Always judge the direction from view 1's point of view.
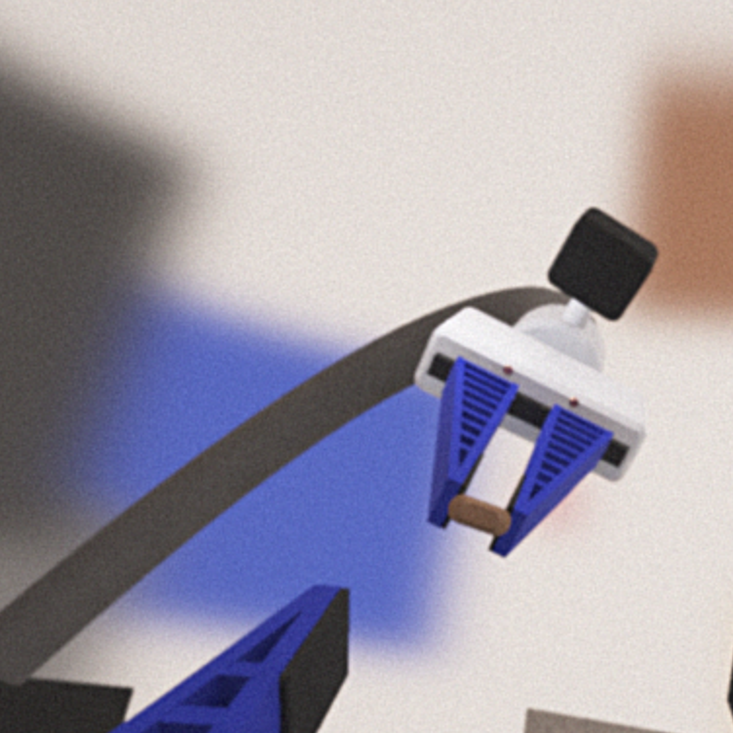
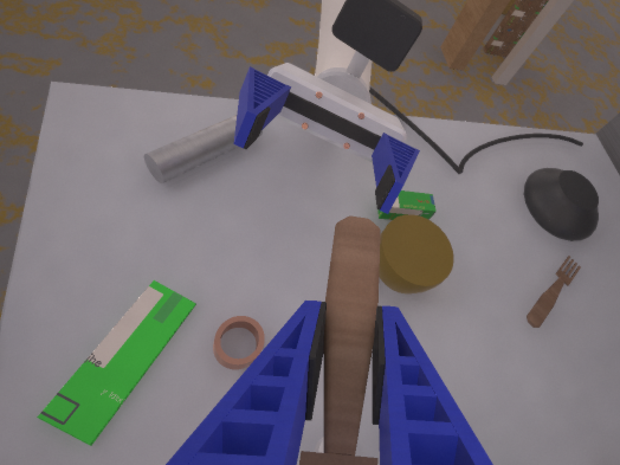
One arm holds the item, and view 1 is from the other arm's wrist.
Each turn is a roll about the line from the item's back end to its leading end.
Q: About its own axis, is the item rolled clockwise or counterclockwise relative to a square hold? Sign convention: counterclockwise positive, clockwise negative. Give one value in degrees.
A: 6

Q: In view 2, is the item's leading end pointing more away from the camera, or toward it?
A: away
